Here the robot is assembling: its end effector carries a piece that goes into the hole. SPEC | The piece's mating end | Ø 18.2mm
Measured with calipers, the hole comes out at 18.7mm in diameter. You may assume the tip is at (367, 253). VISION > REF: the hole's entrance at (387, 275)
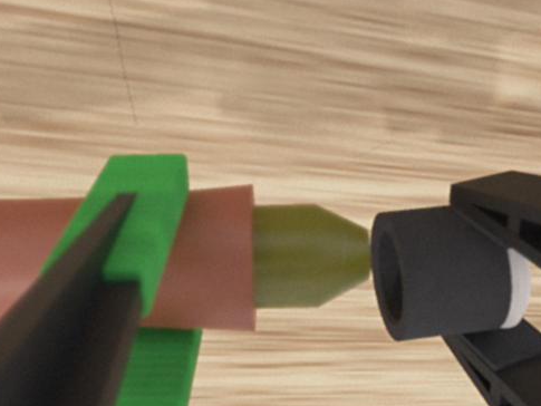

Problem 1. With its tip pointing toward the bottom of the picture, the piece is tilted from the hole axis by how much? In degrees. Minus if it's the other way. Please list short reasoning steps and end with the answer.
Tip at (367, 253)
50 mm back along its center line: (84, 260)
If it were straight, that would be at (77, 286)
The difference has a component of 26.5 px toward the top of the picture
At about 5.9 px/mm, that's 26.5 / 5.9 = 4.5 mm
Its rear end leans asin(4.5 / 50) = 5° that way, so its tip points toward the bottom of the picture
Final answer: 5
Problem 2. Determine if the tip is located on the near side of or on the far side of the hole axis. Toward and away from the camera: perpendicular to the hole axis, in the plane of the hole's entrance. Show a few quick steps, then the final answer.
Tip at (367, 253), hole at (387, 275)
Gap along the axis ≈ 9.1 mm
Pushed straight in, it lands at (416, 248)
Its miss has a component of 32.8 px to the near side
Scale that way ≈ 1.46 px/mm
Offset = 32.8 / 1.46 = 22.5 mm
Final answer: Near side
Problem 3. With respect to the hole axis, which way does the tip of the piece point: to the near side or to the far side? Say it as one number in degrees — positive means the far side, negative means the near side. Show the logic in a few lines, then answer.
If it were straight, the piece would be seen about 76° from end-on
It's seen about 83° from end-on
Its rear end leans 83 - 76 = 7° to the far side, so its tip points to the near side
Final answer: -7
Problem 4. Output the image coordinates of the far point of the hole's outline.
(376, 276)
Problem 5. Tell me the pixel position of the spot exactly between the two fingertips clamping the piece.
(158, 249)
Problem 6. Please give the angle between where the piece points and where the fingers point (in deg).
88
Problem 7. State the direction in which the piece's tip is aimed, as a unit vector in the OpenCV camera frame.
[1.00, -0.02, 0.01]
